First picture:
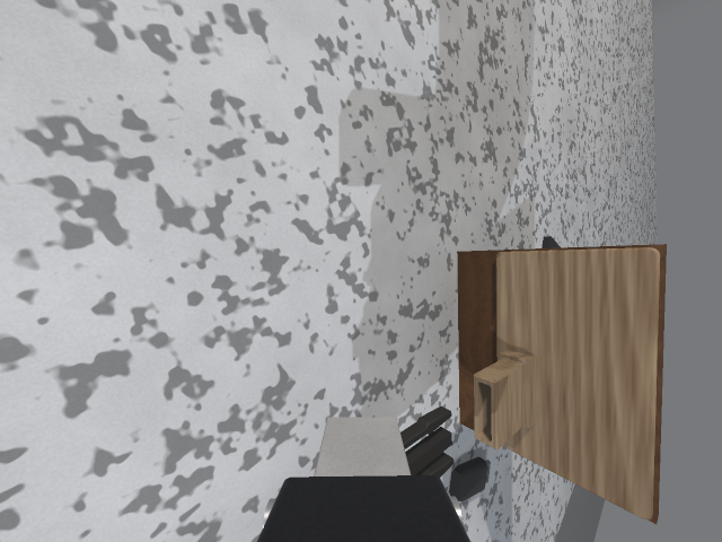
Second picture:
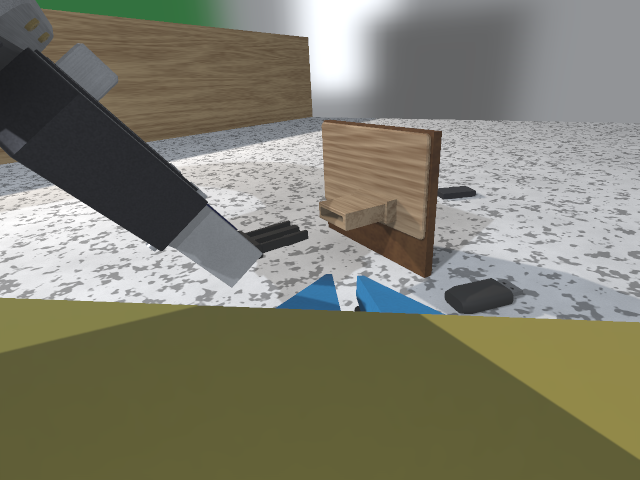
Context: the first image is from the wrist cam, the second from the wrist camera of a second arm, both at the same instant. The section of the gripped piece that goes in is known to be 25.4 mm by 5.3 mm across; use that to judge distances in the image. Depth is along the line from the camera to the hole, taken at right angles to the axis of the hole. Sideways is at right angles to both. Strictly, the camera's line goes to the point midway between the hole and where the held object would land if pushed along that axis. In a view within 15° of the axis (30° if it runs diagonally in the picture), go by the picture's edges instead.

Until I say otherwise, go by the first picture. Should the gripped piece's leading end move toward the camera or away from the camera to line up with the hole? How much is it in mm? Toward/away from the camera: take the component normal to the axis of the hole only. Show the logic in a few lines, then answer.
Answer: The first picture: tip at (447, 434), hole at (484, 411)
The second picture: tip at (298, 229), hole at (331, 216)
Let g be the gap along the axis, d the offset away from the first picture's camera, and s the offset downward in the first picture
s ≈ -1.2 mm
In the first picture it looks 17.9 mm out along the axis: 0.64 g + 0.77 d = 17.9
In the second picture it looks 21.6 mm out along the axis: 0.87 g - 0.22 d - 0.45 s = 21.6
Solving: g = 24.9 mm, d = 2.6 mm
So: 2.6 mm toward
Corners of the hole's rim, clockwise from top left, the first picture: (477, 381), (491, 386), (491, 443), (478, 436)
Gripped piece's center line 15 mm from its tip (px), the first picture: (422, 453)
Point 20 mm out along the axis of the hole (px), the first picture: (459, 429)
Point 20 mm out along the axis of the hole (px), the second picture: (303, 222)
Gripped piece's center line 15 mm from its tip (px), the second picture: (275, 236)
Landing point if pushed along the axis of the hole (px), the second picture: (332, 220)
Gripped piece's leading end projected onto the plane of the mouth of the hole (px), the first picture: (479, 411)
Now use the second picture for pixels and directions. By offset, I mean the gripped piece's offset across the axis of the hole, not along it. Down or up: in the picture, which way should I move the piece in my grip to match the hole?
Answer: up
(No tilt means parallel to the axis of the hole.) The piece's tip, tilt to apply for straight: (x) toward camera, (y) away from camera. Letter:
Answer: x
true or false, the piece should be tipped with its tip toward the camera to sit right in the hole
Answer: true
